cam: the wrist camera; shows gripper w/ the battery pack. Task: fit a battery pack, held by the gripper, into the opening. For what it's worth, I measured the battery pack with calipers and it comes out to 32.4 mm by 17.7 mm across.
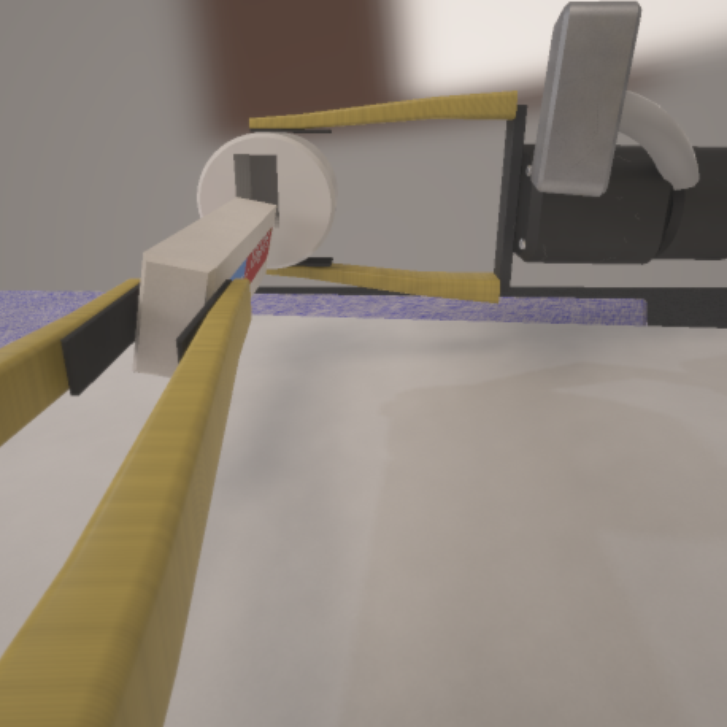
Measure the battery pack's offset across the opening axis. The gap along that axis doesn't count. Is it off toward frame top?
No

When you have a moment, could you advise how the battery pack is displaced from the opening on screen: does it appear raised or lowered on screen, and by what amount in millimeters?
Lowered, 18 mm

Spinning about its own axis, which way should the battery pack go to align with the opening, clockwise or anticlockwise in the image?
It should go anticlockwise.

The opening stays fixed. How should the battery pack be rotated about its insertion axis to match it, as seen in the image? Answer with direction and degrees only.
counterclockwise 11 degrees

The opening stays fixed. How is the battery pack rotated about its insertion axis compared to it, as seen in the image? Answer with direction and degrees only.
clockwise 11 degrees

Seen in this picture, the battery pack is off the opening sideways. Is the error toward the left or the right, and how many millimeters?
Toward the left, 1 mm

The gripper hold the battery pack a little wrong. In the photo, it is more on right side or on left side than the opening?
Left side

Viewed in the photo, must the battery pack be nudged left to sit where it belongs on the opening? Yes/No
No

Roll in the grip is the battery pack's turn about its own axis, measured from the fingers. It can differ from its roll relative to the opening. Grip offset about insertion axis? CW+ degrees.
+11°
